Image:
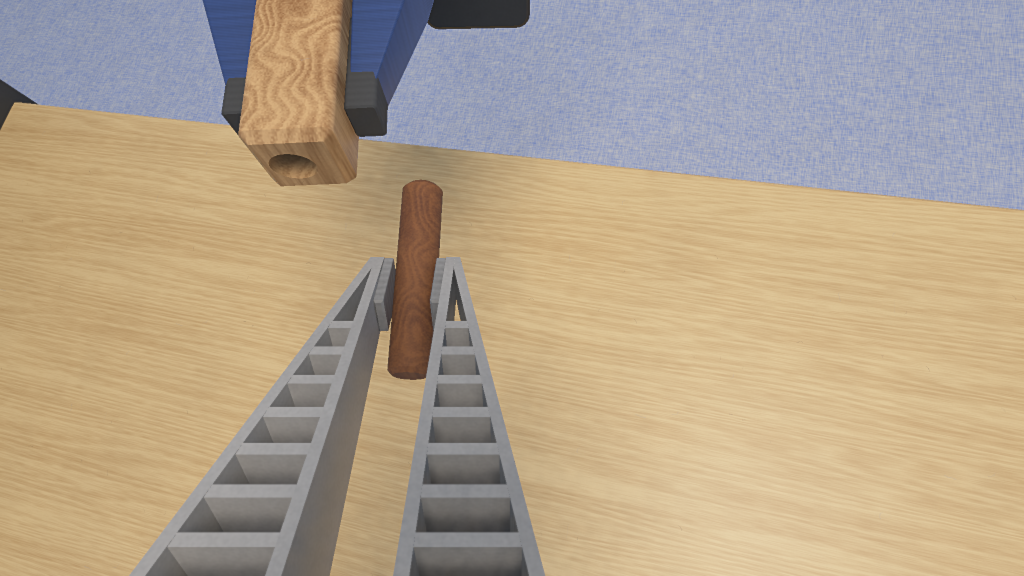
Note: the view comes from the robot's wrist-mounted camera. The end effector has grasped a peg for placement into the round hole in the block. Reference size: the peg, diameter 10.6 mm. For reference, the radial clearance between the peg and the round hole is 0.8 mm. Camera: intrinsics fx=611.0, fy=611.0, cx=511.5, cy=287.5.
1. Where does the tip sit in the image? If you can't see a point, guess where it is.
[423, 187]
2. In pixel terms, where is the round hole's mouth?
[293, 166]
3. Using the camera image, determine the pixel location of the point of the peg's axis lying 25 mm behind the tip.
[416, 275]
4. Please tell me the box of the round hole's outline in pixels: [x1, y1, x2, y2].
[268, 154, 317, 178]
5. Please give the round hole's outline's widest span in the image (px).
50 px
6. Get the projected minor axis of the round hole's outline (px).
23 px
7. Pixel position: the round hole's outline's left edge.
[268, 164]
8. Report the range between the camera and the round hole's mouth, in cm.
17.3 cm
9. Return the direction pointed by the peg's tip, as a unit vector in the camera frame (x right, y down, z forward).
[0.01, -0.94, 0.35]
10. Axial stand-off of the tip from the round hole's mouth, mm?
5.2 mm
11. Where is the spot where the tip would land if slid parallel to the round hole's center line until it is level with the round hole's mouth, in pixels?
[423, 170]
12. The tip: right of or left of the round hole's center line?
Right
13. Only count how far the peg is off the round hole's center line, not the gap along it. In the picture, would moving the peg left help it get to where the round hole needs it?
Yes
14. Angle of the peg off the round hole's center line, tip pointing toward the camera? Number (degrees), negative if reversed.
0
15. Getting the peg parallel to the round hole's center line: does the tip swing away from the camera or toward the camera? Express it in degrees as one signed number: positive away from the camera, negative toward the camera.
0
